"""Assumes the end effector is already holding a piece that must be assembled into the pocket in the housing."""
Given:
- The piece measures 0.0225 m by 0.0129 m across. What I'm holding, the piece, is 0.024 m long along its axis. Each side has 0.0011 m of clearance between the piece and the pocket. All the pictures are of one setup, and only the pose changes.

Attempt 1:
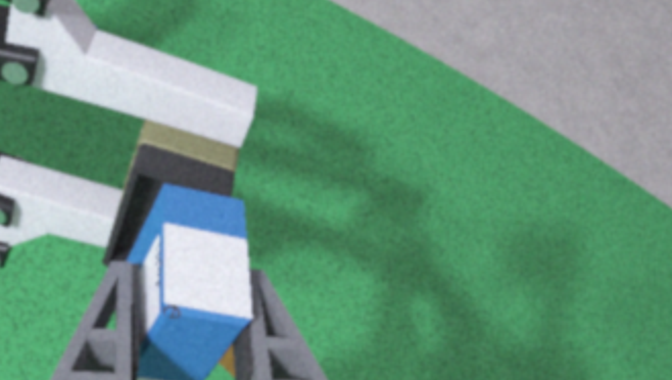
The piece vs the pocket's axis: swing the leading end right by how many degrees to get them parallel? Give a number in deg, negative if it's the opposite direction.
10
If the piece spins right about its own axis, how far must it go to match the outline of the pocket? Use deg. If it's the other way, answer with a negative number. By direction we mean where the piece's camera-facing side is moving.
-3

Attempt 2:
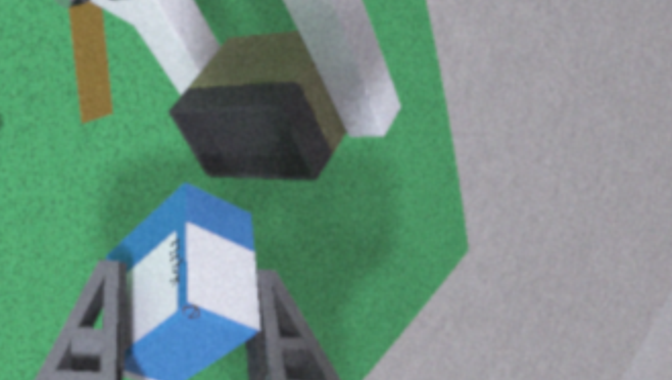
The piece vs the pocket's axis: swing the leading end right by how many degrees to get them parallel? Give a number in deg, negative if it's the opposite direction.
28
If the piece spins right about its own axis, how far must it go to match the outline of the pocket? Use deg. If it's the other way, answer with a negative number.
23

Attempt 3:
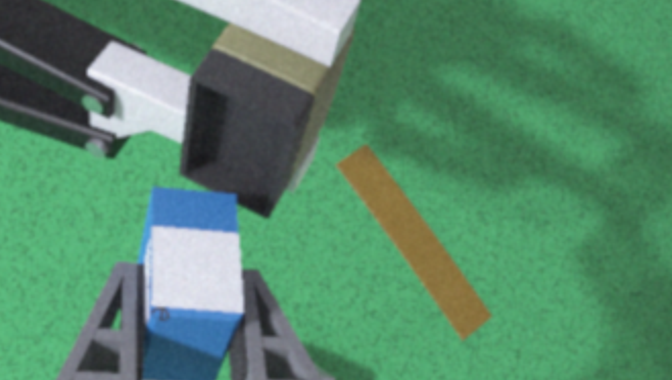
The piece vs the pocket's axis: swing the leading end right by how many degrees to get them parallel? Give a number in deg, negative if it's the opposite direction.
26
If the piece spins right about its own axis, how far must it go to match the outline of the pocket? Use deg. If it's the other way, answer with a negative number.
-3

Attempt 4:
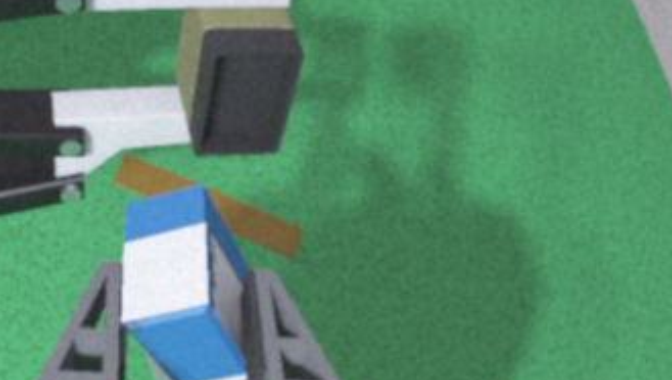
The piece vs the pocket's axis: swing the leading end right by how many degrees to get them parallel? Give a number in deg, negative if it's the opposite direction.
-8
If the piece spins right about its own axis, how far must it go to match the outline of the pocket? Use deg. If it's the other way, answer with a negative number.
28

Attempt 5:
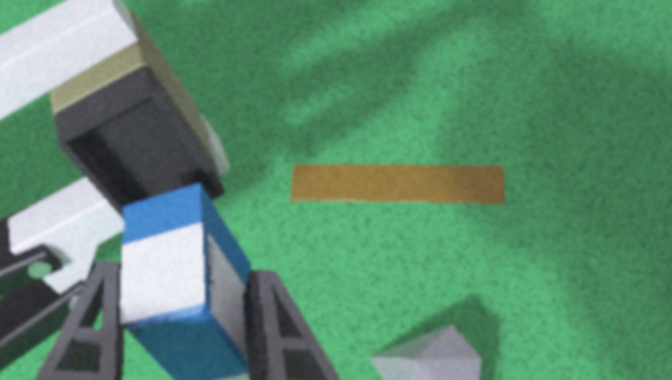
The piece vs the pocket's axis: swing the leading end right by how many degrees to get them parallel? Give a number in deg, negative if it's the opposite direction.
-11
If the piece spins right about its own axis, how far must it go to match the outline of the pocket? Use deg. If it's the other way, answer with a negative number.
-2

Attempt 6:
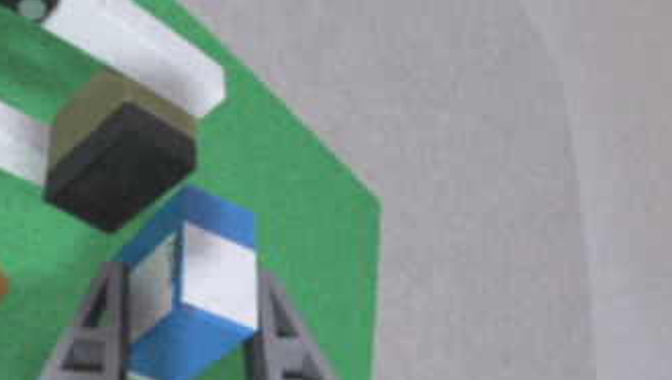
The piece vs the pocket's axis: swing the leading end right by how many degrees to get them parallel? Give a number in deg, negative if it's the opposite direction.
-2
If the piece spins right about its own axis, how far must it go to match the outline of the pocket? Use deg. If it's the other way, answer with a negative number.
8

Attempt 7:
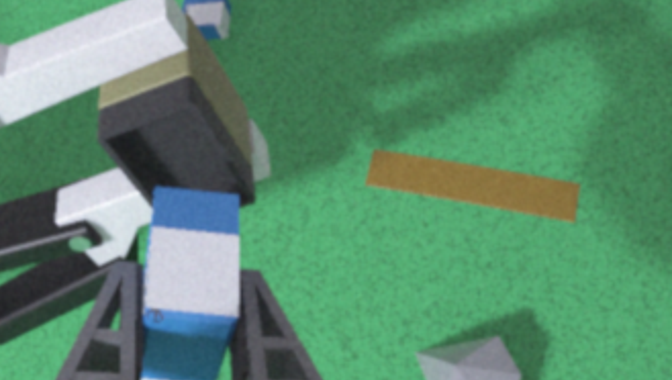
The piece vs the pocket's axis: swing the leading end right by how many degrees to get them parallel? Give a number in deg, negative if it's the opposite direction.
-3
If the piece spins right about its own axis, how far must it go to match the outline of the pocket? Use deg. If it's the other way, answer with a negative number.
-32

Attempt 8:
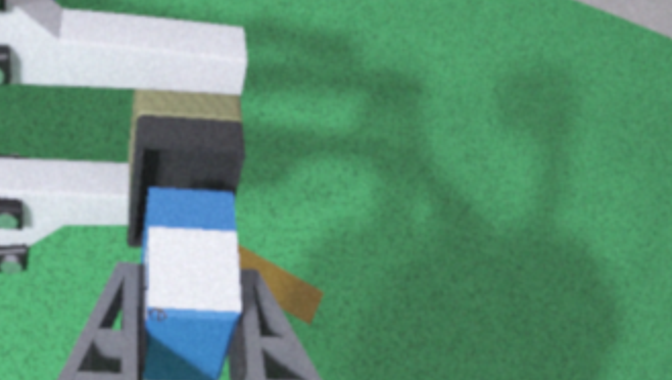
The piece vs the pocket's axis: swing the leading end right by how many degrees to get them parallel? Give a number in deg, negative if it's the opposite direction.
0
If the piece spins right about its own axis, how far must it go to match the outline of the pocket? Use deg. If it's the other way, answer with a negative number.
0
